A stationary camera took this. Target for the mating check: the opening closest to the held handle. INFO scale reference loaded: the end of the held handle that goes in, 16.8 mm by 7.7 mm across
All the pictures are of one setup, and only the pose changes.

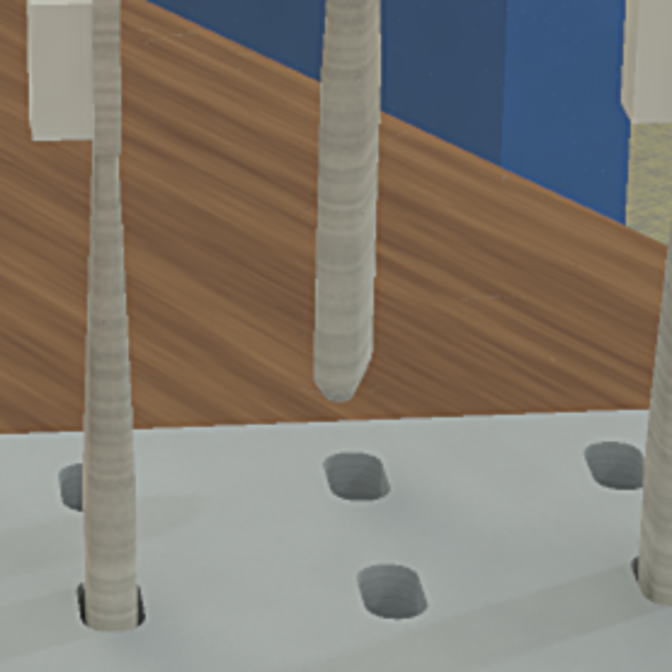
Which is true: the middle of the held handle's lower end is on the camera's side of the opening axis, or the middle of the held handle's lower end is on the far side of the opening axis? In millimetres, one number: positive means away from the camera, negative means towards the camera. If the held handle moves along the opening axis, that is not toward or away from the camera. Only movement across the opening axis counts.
2.6

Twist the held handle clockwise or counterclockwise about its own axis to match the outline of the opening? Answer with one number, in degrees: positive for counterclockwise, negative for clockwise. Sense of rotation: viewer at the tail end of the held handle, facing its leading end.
20

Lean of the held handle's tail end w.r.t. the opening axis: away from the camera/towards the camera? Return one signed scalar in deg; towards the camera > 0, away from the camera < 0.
2
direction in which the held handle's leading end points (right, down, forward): [-0.03, 0.85, 0.52]

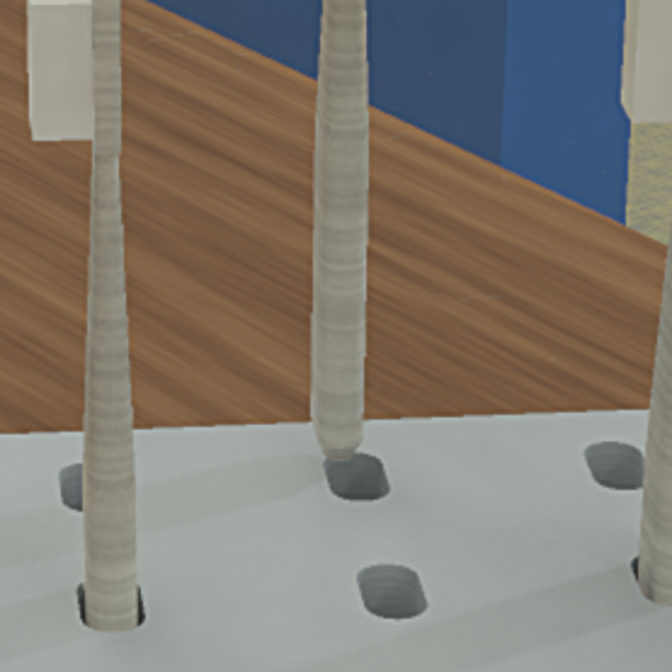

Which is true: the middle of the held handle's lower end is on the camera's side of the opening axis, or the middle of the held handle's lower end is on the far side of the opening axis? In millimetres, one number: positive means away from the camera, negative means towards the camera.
5.4

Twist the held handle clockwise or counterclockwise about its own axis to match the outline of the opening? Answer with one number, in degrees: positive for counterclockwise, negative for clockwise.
0

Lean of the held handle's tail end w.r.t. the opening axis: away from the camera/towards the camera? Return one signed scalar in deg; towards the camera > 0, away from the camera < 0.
0
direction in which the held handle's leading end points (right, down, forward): [-0.02, 0.88, 0.48]

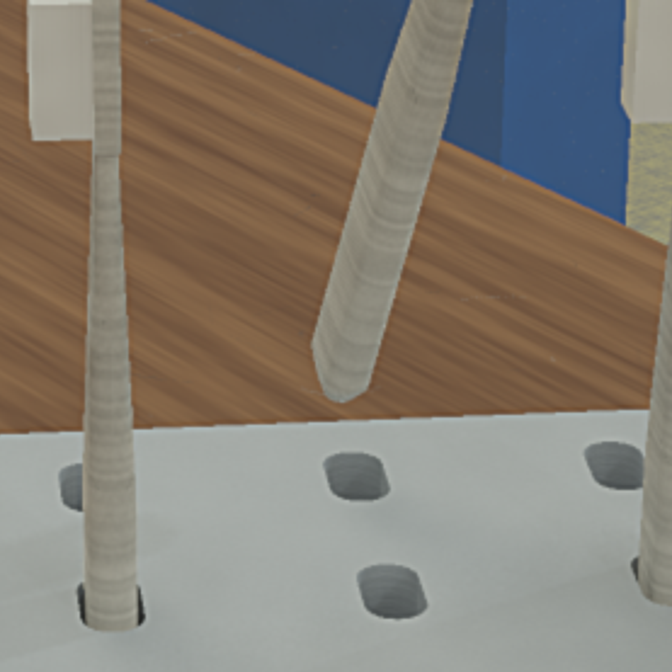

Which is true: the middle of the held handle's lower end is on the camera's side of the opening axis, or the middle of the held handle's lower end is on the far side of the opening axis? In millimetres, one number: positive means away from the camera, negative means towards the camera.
-1.8

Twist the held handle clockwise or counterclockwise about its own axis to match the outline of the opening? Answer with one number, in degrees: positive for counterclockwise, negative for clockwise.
-6

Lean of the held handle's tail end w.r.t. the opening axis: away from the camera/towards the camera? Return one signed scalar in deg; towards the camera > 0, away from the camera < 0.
8
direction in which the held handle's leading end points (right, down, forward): [-0.24, 0.77, 0.59]

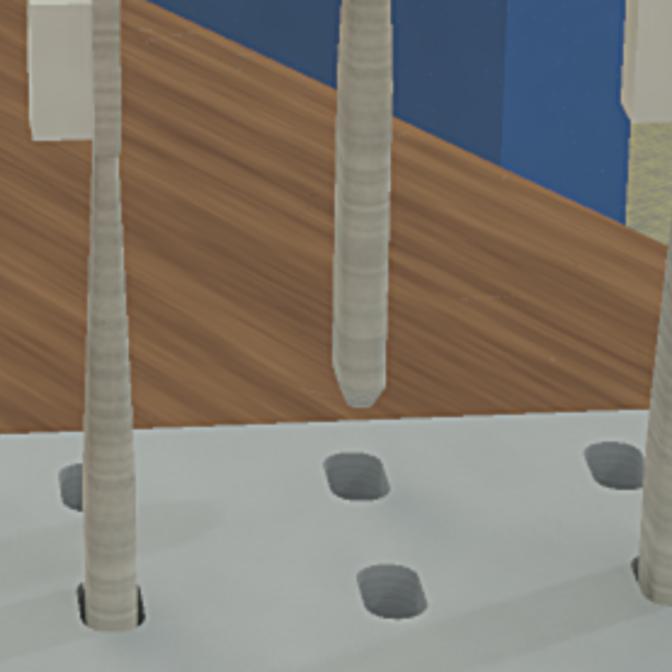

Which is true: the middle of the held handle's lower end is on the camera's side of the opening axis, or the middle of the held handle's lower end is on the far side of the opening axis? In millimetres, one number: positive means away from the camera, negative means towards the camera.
0.0

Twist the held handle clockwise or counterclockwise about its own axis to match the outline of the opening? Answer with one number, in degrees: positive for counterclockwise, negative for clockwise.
0

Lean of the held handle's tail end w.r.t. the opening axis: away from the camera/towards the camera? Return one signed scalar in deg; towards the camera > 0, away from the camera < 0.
0
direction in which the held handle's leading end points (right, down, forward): [-0.02, 0.88, 0.48]

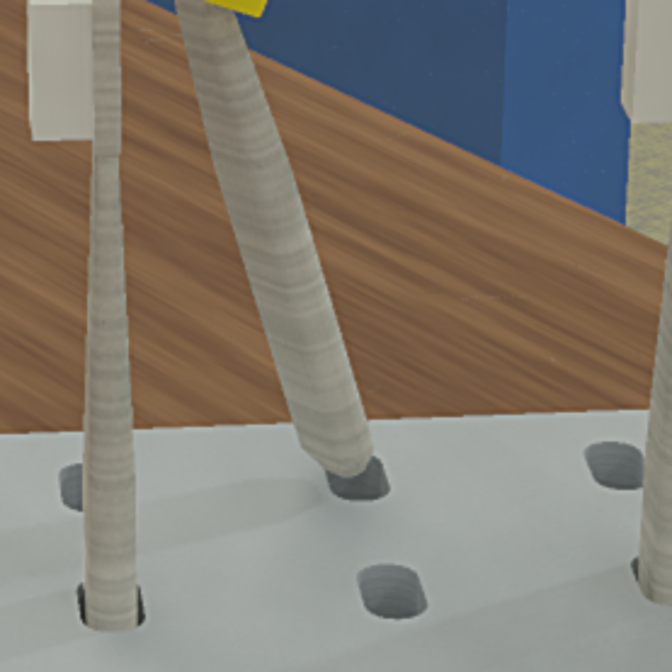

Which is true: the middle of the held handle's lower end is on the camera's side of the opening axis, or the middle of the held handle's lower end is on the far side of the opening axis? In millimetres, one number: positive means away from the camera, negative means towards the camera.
-2.7

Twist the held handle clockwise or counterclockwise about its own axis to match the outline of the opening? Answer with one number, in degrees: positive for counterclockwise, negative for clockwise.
-28

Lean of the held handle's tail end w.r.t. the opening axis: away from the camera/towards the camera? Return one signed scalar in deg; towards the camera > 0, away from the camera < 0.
2
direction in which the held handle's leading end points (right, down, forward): [0.25, 0.83, 0.50]

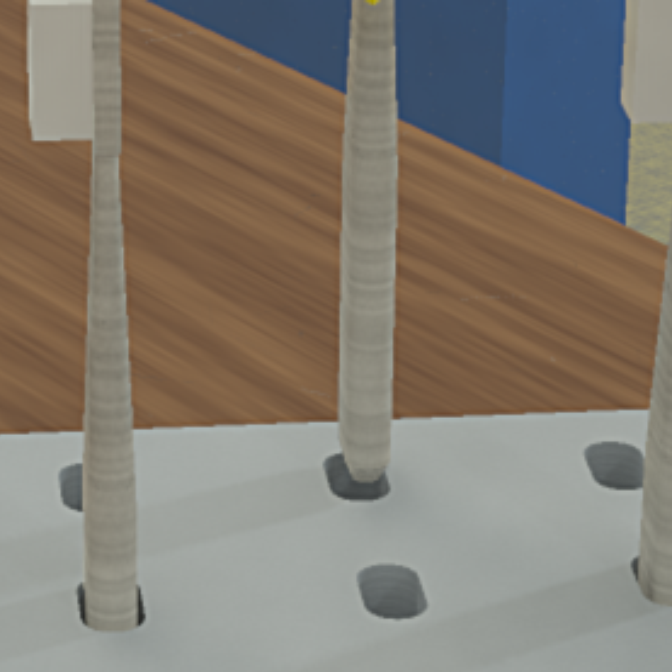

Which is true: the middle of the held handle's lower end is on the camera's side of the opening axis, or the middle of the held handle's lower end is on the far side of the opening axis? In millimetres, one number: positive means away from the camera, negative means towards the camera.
-0.1

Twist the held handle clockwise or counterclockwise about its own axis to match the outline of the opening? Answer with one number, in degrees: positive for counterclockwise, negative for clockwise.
0

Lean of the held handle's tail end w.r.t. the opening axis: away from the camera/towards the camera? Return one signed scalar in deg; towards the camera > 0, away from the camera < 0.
0
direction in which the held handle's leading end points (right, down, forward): [-0.02, 0.88, 0.48]

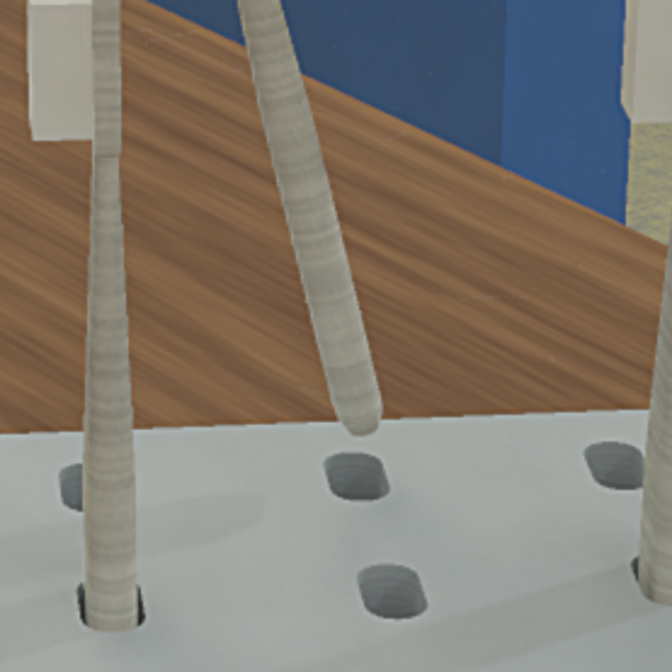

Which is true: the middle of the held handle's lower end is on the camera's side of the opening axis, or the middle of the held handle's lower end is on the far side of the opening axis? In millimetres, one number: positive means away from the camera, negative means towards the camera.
-2.4

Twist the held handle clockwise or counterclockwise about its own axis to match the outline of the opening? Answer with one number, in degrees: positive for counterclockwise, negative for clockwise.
0

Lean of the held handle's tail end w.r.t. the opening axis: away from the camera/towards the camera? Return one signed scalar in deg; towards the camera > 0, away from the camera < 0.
-4
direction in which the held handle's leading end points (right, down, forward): [0.22, 0.88, 0.41]

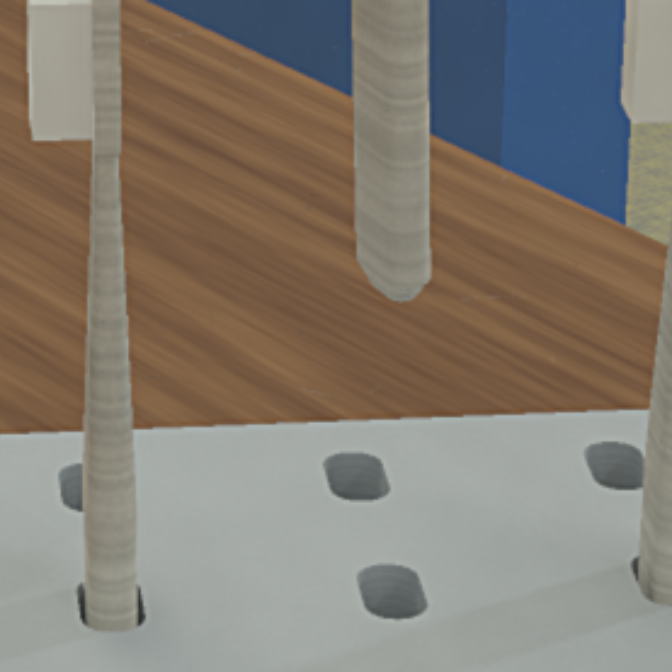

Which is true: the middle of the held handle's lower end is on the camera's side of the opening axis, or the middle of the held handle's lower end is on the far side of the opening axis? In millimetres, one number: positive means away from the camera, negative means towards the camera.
0.9

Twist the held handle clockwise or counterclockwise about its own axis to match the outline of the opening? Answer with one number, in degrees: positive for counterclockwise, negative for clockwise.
-21

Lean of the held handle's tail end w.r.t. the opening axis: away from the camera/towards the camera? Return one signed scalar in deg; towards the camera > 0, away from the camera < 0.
3
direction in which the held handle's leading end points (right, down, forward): [0.01, 0.85, 0.53]
